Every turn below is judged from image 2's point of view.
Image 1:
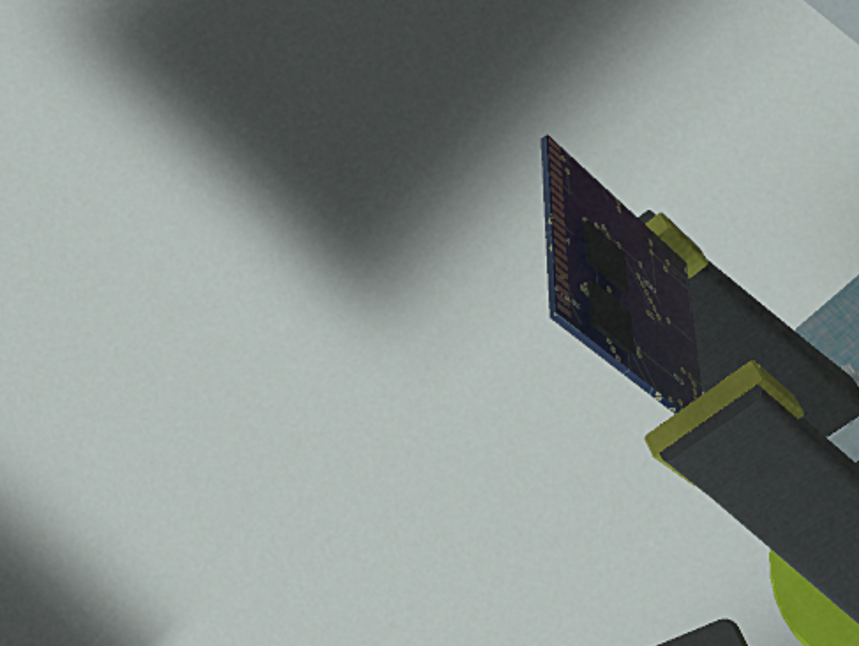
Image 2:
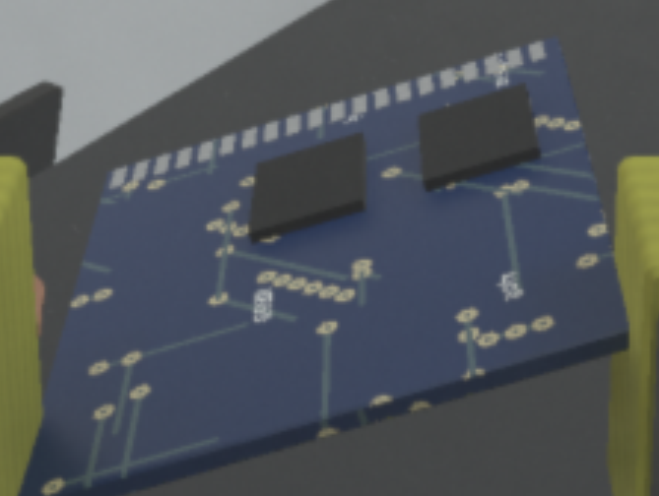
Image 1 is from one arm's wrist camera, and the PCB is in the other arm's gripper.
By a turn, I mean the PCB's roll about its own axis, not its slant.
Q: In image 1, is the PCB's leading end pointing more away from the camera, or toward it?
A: Toward

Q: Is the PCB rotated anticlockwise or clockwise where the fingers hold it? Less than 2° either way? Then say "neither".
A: Anticlockwise

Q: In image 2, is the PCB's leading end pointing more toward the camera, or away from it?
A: Away
